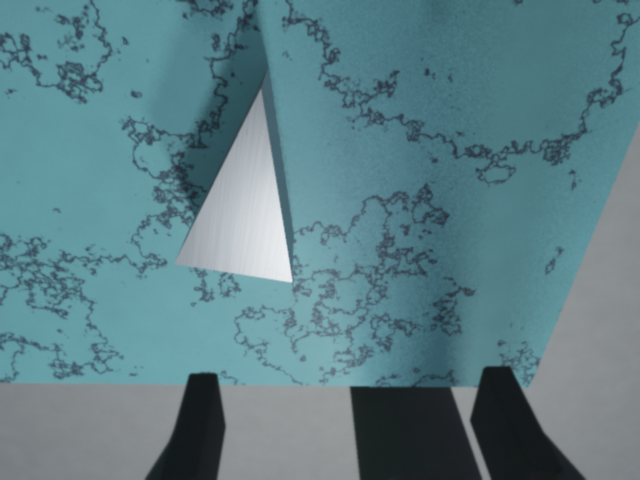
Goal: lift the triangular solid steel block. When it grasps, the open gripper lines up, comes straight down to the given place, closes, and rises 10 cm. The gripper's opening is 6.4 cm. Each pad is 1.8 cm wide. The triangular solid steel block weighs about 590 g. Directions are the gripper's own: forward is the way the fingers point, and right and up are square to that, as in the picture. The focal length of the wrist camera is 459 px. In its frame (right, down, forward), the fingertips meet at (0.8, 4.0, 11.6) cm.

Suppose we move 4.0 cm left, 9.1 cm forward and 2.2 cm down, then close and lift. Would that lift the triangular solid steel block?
No.

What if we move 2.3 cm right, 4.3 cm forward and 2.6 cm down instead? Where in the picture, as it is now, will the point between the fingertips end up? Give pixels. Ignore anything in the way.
(399, 347)

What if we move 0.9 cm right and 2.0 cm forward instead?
(374, 340)

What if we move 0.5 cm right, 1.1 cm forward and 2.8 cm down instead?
(359, 431)

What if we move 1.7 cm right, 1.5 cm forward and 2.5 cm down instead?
(398, 409)
